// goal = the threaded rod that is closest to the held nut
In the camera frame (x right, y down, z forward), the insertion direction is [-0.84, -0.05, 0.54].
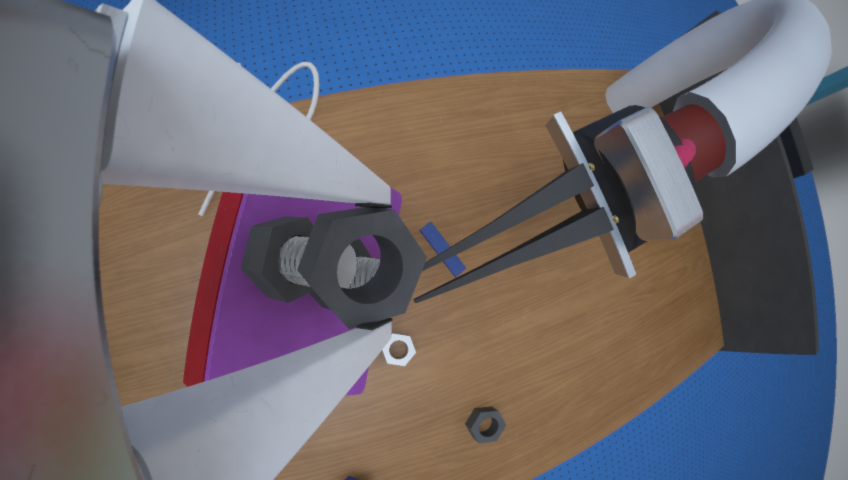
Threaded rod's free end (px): (340, 265)
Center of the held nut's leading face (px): (351, 258)
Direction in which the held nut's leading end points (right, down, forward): [-0.50, -0.15, 0.85]
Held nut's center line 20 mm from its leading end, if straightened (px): (392, 263)
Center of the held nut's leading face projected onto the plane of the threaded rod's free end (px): (322, 254)
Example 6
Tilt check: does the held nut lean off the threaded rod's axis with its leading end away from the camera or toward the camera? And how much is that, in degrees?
Away, 26°
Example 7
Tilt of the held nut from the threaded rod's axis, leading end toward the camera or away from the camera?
Away
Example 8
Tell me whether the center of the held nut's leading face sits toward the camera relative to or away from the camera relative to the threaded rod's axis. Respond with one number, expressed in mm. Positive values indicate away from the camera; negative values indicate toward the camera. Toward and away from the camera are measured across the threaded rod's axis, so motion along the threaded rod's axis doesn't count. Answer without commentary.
-11.2
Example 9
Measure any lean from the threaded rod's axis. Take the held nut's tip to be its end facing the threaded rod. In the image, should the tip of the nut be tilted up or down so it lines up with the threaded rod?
down
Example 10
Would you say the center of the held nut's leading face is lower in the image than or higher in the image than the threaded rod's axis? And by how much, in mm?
Higher, 3.7 mm
